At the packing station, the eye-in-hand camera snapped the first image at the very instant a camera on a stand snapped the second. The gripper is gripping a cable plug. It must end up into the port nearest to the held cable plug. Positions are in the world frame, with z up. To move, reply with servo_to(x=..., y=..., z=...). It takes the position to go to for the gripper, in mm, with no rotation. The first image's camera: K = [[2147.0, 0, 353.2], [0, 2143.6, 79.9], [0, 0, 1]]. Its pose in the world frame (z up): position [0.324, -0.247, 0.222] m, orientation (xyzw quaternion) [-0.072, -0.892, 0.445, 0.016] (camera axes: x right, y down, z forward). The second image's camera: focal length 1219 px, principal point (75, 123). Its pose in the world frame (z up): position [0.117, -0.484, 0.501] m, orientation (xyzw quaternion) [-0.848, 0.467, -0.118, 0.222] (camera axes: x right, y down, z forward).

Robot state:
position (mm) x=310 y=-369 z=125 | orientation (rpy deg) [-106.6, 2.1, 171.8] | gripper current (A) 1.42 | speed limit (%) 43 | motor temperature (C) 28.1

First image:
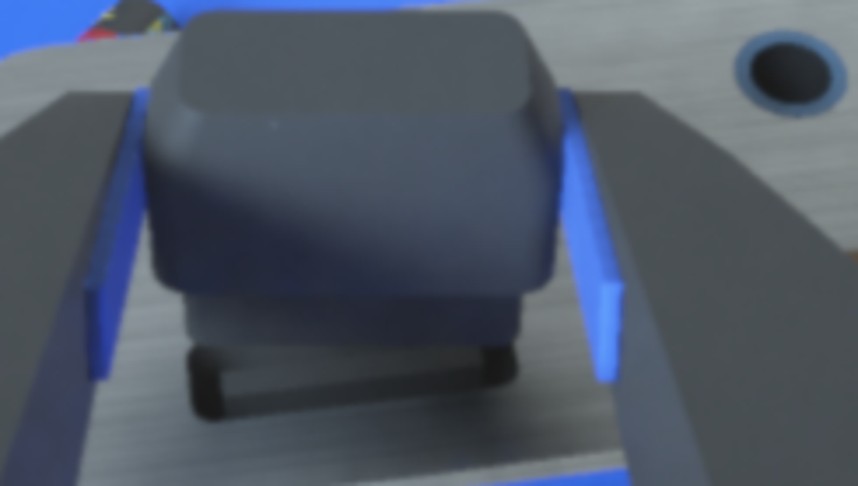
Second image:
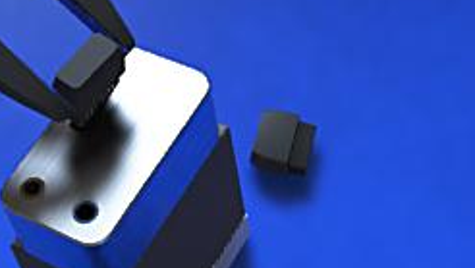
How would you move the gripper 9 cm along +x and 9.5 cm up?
servo_to(x=400, y=-369, z=220)
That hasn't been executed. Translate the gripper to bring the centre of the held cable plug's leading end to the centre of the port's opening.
servo_to(x=310, y=-369, z=120)
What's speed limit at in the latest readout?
43%
